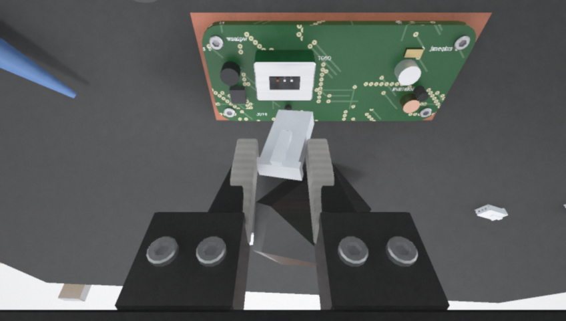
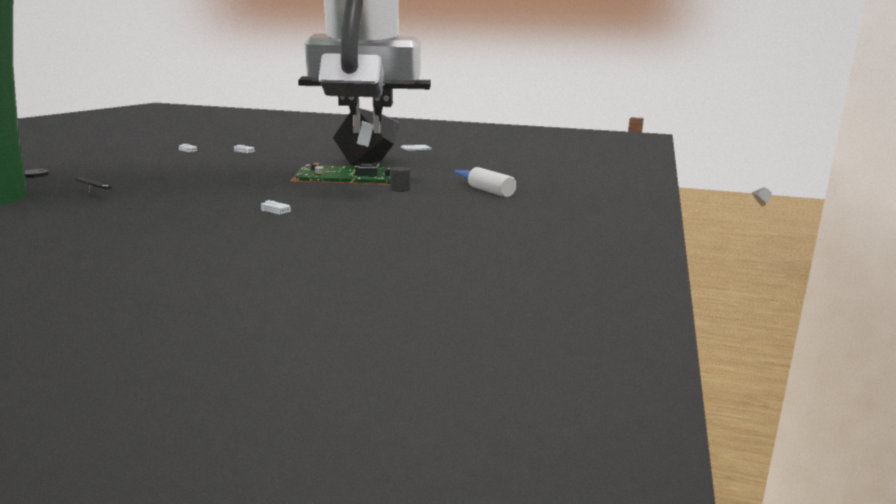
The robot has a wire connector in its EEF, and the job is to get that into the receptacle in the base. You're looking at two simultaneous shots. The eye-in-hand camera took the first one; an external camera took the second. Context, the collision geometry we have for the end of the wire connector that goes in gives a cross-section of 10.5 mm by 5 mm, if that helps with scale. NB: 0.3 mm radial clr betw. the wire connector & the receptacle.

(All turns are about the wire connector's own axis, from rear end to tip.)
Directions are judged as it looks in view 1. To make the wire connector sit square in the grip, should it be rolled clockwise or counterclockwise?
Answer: clockwise
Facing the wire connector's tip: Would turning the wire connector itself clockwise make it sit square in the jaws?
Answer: no
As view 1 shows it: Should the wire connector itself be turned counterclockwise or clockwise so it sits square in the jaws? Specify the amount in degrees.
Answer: clockwise, 10.3°
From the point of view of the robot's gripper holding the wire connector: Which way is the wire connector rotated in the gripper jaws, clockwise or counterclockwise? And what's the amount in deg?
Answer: counterclockwise, 10.3°
